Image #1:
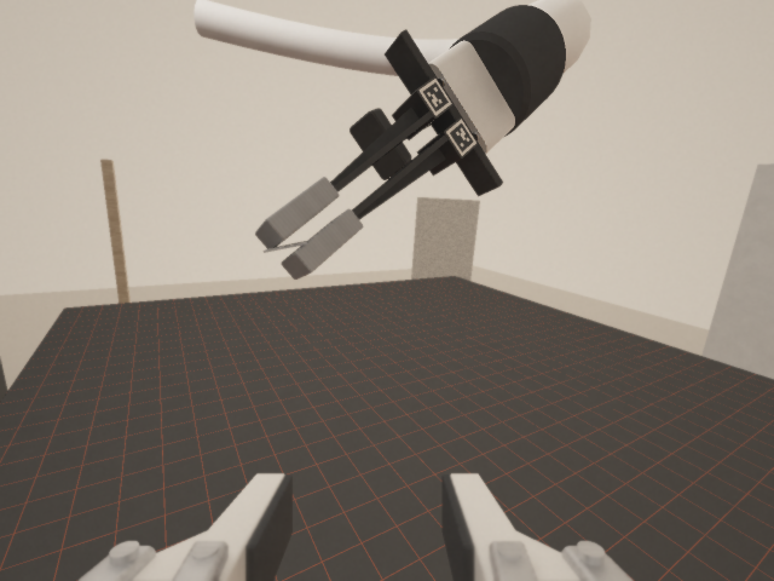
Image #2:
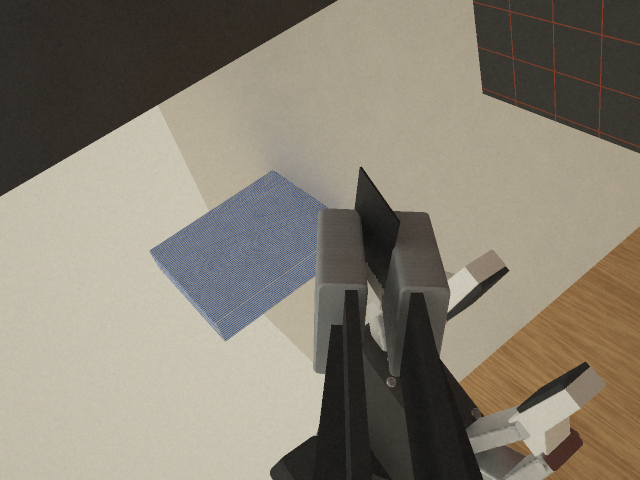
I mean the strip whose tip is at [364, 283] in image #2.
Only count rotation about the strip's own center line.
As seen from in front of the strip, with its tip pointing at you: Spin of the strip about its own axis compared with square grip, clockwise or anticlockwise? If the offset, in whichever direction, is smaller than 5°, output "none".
Clockwise

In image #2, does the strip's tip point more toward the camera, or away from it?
Away

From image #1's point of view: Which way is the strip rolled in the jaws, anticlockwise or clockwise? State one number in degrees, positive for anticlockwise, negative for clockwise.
-27

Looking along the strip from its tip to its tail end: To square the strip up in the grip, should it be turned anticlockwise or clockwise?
Anticlockwise
